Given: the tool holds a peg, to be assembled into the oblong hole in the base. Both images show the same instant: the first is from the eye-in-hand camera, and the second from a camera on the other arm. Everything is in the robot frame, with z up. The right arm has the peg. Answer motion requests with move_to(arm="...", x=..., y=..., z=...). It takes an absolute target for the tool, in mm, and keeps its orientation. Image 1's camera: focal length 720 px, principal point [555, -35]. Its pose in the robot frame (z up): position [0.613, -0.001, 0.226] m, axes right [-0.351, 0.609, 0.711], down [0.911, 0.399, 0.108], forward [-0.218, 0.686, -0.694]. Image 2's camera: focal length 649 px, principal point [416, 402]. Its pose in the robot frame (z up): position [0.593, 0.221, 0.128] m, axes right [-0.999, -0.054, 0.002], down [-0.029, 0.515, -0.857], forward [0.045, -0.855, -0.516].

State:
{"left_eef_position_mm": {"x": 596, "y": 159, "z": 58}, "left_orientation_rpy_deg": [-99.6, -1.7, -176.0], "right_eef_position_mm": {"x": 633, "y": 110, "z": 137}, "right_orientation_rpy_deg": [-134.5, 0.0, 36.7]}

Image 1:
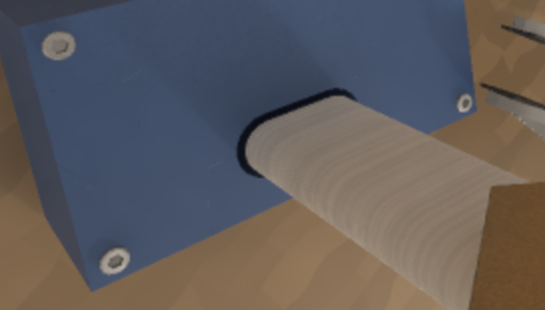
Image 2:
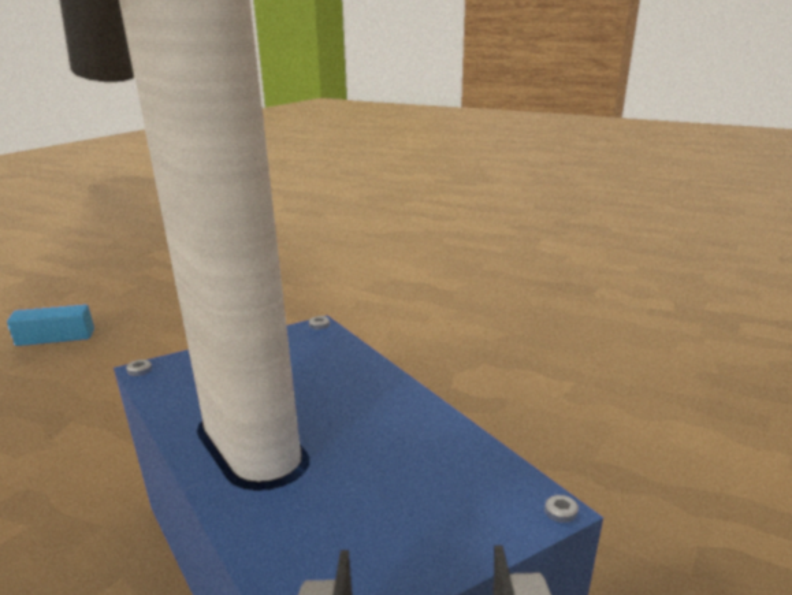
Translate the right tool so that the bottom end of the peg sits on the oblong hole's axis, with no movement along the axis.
move_to(arm="right", x=633, y=110, z=137)
